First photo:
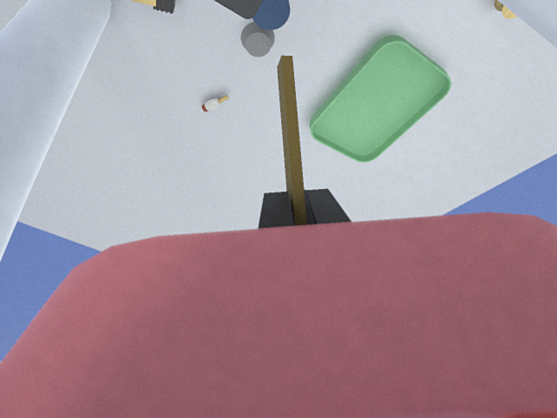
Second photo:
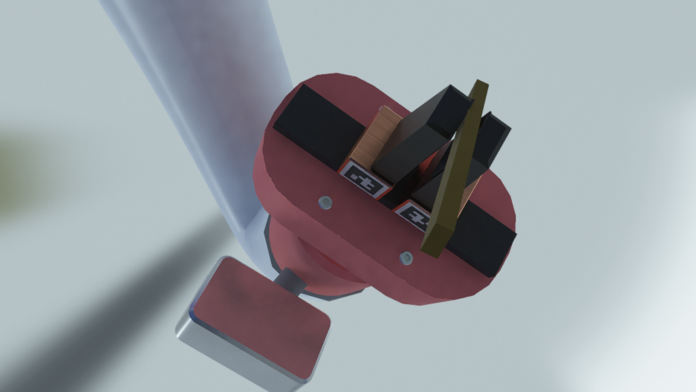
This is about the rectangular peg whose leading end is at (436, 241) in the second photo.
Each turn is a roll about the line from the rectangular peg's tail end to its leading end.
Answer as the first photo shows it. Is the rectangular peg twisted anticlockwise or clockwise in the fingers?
clockwise
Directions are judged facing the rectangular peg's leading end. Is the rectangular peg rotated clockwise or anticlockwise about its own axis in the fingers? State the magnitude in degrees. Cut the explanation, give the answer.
11° anticlockwise
